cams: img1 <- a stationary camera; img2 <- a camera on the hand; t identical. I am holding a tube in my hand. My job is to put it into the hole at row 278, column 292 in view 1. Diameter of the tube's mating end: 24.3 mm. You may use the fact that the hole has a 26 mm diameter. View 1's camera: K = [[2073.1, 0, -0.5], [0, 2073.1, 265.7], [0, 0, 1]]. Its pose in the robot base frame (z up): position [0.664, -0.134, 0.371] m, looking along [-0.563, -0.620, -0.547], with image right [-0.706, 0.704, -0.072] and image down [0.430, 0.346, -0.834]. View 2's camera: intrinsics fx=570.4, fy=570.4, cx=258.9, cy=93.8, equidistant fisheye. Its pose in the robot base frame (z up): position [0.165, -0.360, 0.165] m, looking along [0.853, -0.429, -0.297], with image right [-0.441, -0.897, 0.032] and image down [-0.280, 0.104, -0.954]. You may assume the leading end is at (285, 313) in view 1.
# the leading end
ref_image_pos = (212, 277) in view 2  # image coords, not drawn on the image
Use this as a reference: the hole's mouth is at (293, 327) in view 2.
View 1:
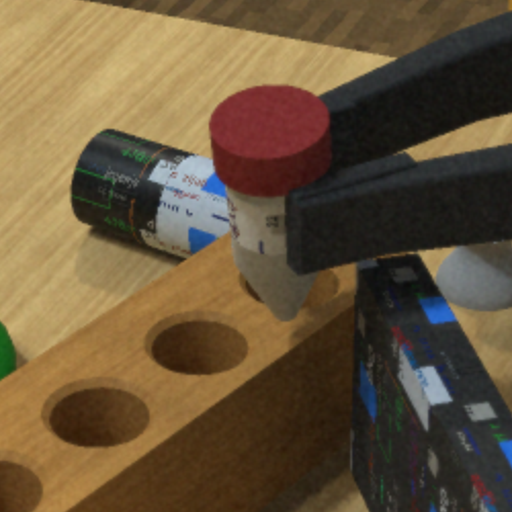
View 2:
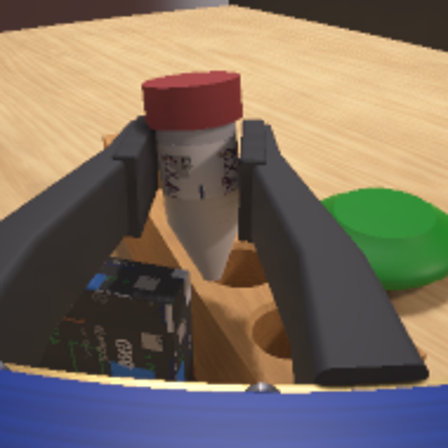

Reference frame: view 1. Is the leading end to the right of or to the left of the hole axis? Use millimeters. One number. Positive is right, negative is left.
-1.8
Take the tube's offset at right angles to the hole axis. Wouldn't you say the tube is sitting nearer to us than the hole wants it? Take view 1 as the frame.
Yes
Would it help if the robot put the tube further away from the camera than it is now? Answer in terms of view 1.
Yes
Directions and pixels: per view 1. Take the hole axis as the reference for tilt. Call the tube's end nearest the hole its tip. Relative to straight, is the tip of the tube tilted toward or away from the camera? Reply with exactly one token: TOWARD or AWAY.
AWAY
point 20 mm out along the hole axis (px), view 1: (292, 217)
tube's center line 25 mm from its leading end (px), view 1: (279, 243)
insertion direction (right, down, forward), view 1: [0.07, 0.83, 0.55]
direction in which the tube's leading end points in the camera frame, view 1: [0.15, 0.74, 0.65]
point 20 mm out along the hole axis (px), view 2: (297, 276)
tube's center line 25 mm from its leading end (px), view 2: (204, 206)
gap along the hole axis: 8.6 mm
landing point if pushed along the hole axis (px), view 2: (212, 297)
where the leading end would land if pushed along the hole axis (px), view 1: (285, 340)
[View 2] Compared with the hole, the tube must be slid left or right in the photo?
Right
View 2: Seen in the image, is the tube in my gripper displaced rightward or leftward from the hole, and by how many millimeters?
Leftward, 26.3 mm
